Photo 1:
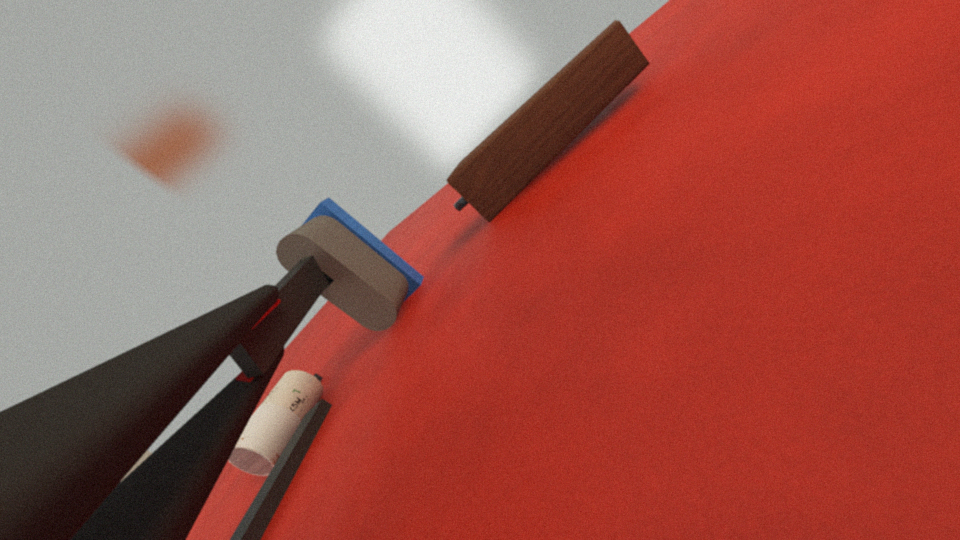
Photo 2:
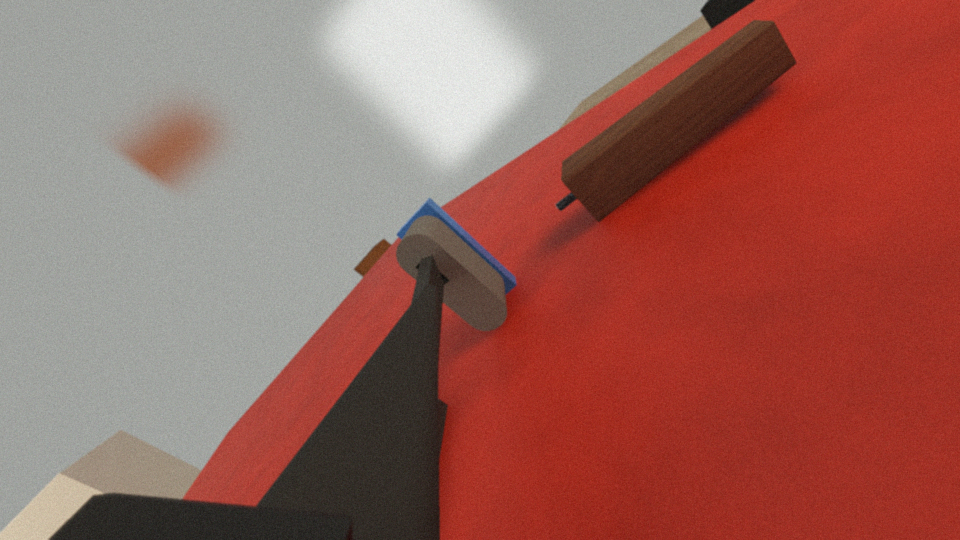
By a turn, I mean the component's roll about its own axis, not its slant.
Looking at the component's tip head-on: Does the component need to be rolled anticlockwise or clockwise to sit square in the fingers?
Anticlockwise

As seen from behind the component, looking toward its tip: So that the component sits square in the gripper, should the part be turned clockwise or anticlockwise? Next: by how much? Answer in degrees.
26° clockwise

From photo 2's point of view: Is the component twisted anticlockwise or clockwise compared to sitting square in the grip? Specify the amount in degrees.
26° anticlockwise

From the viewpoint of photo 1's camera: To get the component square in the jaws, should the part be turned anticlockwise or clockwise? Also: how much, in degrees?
26° clockwise
